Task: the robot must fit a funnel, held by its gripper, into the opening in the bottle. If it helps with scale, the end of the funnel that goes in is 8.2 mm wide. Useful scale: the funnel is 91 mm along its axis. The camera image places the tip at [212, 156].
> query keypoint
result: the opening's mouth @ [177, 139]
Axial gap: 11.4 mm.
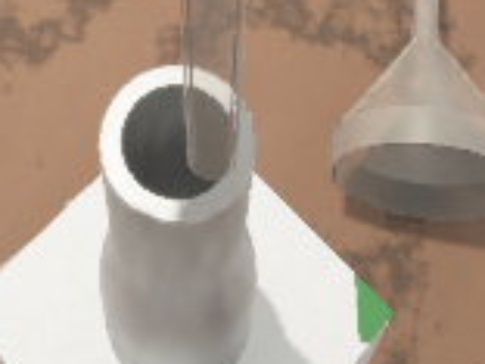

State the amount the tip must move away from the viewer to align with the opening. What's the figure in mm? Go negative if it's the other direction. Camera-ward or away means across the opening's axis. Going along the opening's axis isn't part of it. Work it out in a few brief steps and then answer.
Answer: Tip at [212, 156], opening at [177, 139]
Gap along the axis ≈ 11.4 mm
Pushed straight in, it lands at [210, 189]
Its miss has a component of 48.4 px toward the viewer
Scale that way ≈ 7.33 px/mm
Offset = 48.4 / 7.33 = 6.6 mm
So: 6.6
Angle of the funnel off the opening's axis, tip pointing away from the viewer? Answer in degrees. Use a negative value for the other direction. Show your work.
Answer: If it were straight, the funnel would be seen about 21° from end-on
It's seen about 31° from end-on
Its rear end leans 31 - 21 = 10° away from the viewer, so its tip points toward the viewer
So: -10
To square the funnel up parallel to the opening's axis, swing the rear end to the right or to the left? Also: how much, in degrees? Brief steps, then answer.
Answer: Tip at [212, 156]
30 mm back along its center line: [212, 7]
If it were straight, that would be at [218, 50]
The difference has a component of 5.9 px to the left
At about 8.93 px/mm, that's 5.9 / 8.93 = 0.7 mm
Its rear end leans asin(0.7 / 30) = 1° that way, so its tip points to the right
So: right, 1°
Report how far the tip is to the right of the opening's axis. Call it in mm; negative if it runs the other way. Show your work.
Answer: Tip at [212, 156], opening at [177, 139]
Gap along the axis ≈ 11.4 mm
Pushed straight in, it lands at [210, 189]
Its miss has a component of 34.4 px to the right
Scale that way ≈ 7.13 px/mm
Offset = 34.4 / 7.13 = 4.8 mm
So: 4.8
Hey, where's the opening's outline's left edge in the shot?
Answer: [120, 137]
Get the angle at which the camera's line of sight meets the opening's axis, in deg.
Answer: 22°
